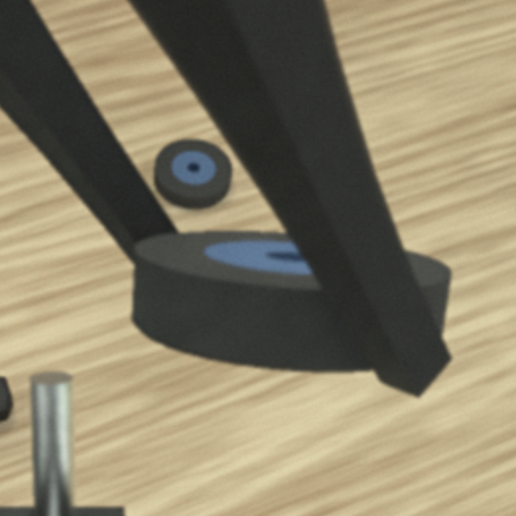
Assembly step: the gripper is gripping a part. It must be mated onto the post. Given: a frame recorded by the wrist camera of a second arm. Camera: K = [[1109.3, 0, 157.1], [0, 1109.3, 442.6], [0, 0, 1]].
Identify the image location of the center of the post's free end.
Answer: [51, 377]

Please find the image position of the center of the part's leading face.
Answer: [284, 331]

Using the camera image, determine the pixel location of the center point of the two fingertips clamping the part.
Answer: [290, 331]

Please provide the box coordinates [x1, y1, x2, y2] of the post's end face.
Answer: [29, 371, 73, 385]

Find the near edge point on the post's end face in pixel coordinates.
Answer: [48, 385]

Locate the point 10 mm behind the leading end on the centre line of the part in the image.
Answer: [291, 258]

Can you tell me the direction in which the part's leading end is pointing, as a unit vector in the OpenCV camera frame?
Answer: [-0.06, 0.94, 0.34]

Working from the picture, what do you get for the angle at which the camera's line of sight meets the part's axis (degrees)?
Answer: 76°

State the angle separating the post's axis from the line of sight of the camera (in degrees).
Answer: 72°

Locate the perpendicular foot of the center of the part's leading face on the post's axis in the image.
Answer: [51, 368]

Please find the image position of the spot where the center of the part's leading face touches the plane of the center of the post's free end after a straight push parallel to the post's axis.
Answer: [283, 340]

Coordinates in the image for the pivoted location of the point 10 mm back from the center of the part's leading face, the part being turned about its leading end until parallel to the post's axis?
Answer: [288, 258]

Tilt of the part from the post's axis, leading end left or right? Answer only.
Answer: left

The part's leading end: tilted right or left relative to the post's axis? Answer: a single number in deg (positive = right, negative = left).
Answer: -3

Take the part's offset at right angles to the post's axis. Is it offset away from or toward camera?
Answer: Away

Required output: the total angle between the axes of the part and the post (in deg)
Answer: 3°
